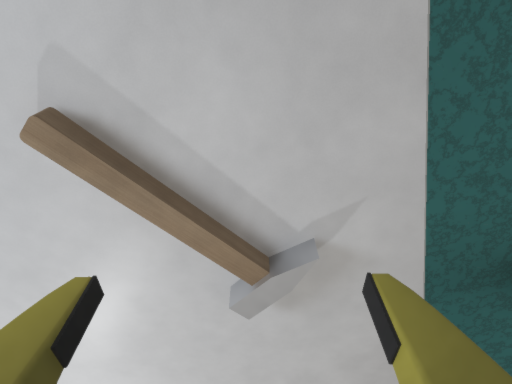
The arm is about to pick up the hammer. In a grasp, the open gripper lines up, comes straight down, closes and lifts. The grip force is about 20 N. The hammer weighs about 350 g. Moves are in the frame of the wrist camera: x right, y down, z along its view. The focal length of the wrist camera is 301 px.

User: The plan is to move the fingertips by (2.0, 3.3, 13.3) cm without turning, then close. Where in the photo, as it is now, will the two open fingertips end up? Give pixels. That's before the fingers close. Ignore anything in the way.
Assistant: (206, 275) and (330, 273)

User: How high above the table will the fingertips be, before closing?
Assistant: 1.2 cm

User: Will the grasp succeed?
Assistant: Yes

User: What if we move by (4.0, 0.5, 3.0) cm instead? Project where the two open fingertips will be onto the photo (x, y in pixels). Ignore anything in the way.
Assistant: (213, 276) and (424, 274)

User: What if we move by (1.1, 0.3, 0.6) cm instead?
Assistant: (134, 287) and (385, 284)

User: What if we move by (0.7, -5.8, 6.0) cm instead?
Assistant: (164, 156) and (339, 154)

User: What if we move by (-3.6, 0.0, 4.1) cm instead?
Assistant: (72, 261) and (267, 258)

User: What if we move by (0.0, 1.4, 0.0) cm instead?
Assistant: (100, 321) and (364, 318)

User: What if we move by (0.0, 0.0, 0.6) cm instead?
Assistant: (108, 280) and (359, 277)

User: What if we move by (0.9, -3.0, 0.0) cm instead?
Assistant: (122, 208) and (386, 205)
